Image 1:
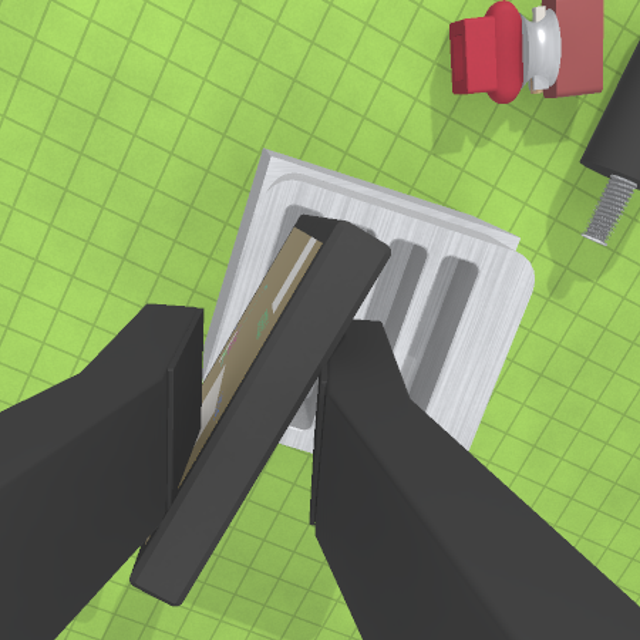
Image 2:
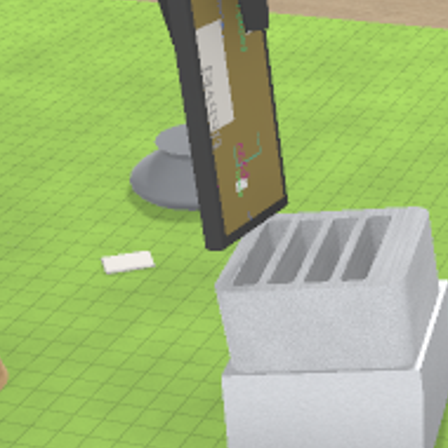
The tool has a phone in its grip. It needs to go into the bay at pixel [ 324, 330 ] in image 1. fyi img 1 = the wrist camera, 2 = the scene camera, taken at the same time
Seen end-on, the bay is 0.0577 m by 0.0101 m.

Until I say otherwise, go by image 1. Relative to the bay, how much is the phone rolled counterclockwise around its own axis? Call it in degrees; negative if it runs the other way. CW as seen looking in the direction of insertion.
-13
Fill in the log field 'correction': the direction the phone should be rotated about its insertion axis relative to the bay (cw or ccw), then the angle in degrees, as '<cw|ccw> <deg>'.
ccw 13
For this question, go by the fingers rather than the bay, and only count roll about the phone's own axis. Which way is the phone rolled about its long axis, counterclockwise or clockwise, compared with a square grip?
clockwise
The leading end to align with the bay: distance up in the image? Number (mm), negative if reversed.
-6
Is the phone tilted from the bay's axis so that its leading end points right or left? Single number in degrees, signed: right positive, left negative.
-3
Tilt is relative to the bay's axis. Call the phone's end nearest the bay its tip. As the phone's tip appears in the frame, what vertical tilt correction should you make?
Tip tilted up
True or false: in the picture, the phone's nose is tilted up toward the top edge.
False
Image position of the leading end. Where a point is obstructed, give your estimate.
(259, 316)
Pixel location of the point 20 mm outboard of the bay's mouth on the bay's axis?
(326, 350)
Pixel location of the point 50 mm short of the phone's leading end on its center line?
(258, 351)
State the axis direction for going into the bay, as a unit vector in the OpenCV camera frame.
[0.00, -0.25, 0.97]
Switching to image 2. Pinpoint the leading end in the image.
(248, 227)
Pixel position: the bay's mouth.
(296, 249)
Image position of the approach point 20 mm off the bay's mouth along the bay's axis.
(287, 203)
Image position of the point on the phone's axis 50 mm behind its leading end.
(230, 102)
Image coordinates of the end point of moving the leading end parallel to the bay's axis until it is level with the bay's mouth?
(253, 251)
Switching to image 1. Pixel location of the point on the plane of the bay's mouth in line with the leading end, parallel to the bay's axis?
(261, 307)
